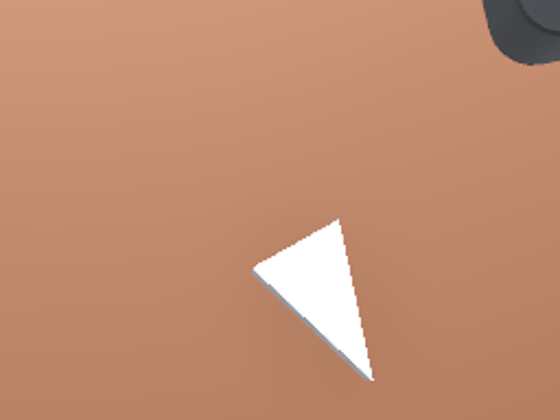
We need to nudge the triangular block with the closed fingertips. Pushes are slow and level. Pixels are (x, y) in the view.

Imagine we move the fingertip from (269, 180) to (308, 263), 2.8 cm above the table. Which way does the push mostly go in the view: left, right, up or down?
down

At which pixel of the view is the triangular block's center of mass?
(318, 291)

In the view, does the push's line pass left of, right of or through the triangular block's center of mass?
Through it

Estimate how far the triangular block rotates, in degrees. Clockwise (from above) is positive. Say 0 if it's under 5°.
0
